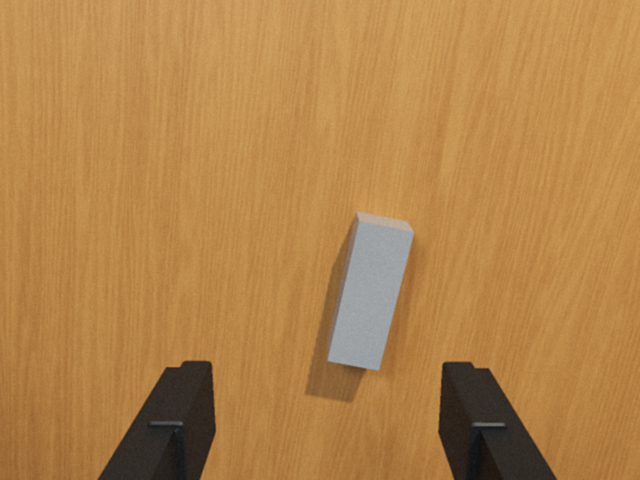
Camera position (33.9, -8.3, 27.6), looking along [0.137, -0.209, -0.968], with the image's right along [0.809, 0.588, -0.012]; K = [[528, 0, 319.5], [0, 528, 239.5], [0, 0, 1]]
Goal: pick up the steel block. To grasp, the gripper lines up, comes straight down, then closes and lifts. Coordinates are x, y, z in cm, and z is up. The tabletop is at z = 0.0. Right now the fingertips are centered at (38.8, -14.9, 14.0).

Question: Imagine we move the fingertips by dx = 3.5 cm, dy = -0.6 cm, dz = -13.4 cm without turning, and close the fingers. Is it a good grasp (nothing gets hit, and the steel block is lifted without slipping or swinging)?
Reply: Yes
